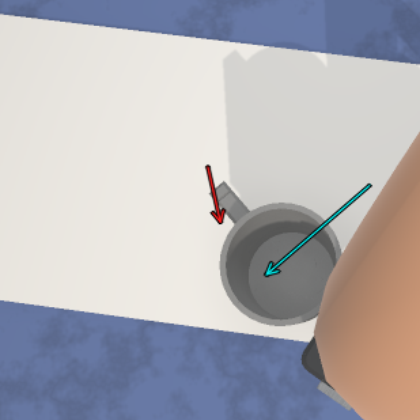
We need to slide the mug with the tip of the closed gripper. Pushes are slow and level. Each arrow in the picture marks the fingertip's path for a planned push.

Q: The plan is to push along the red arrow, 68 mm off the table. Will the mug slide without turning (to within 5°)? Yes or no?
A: No
